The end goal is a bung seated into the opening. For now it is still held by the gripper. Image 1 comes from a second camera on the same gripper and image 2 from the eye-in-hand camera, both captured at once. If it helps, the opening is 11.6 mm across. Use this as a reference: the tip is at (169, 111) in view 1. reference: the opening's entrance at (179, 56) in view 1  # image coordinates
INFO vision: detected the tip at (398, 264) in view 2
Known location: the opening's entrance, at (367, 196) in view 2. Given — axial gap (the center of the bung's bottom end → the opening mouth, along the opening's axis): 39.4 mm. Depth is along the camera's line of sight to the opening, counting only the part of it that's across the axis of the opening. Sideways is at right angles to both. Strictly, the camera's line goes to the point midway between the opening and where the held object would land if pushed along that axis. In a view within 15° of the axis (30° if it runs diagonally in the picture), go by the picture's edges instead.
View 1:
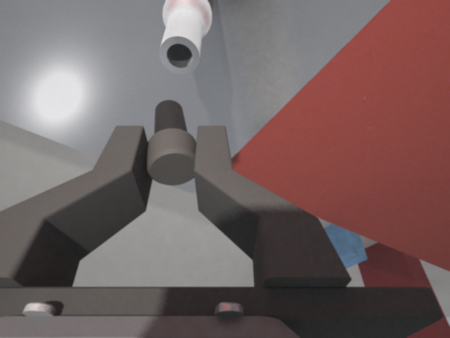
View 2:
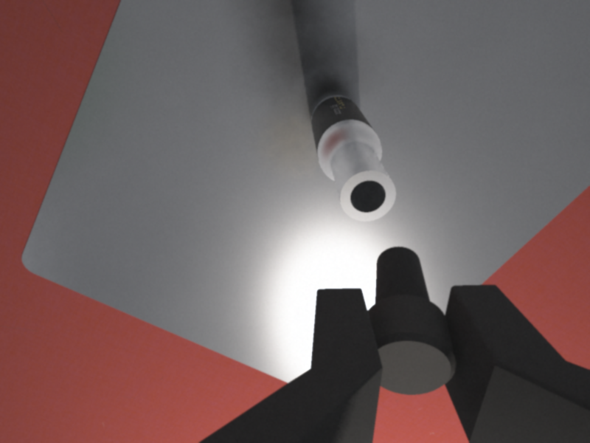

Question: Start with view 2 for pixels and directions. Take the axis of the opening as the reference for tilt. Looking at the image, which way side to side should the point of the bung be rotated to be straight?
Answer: Left
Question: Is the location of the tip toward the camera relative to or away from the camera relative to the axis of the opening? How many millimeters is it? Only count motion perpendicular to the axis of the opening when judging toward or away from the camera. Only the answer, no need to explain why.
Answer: 1 mm toward
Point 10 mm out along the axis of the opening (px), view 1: (177, 67)
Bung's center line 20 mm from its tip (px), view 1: (172, 147)
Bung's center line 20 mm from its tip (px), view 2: (404, 326)
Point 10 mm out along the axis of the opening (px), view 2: (373, 210)
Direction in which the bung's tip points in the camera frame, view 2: [0.16, -0.51, 0.84]
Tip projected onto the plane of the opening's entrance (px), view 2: (368, 194)
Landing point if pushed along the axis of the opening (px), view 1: (179, 58)
